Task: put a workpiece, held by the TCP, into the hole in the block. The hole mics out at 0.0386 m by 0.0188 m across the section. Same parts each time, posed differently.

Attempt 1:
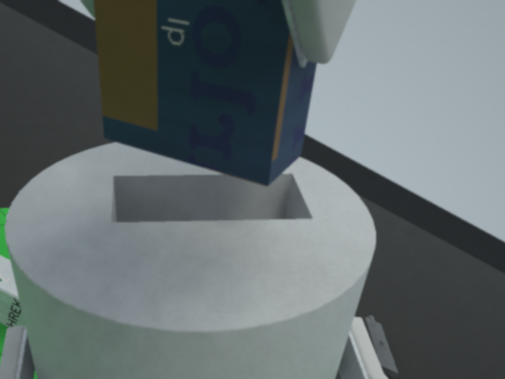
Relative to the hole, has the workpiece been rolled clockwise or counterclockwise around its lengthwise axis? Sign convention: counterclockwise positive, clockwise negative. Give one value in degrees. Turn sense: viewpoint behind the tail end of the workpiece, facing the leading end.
-35.5
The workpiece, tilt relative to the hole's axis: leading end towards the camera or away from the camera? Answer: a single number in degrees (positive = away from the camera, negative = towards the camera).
0.0
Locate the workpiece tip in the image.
(200, 148)
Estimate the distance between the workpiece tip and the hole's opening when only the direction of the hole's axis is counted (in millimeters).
12.1 mm

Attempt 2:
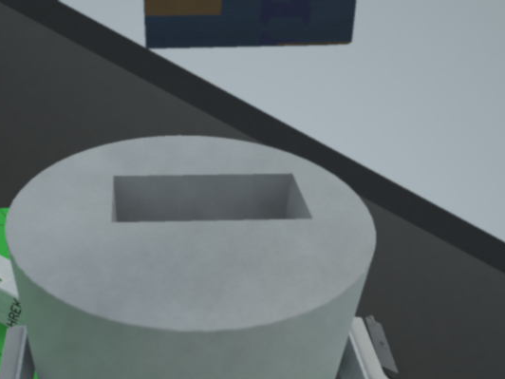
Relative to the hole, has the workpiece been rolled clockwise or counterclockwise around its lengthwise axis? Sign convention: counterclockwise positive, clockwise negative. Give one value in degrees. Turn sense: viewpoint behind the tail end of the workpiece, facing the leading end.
0.0
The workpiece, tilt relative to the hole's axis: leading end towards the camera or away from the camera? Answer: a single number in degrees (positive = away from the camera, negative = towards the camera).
-15.6
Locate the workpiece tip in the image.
(242, 46)
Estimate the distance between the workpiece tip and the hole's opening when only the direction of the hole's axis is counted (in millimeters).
27.2 mm

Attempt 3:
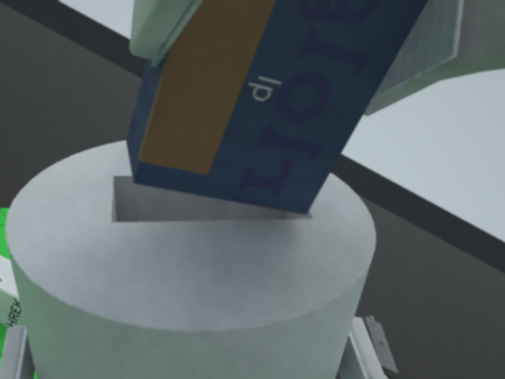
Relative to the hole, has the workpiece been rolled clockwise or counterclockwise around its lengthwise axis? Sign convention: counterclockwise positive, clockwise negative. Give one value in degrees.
6.1
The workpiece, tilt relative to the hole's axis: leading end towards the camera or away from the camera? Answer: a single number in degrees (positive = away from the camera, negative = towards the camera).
2.7
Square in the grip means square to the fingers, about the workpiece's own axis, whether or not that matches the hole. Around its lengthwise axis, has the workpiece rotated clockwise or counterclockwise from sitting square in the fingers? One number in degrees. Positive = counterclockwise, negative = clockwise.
0.0
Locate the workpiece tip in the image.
(216, 179)
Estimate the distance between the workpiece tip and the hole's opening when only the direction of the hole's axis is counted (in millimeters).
7.1 mm
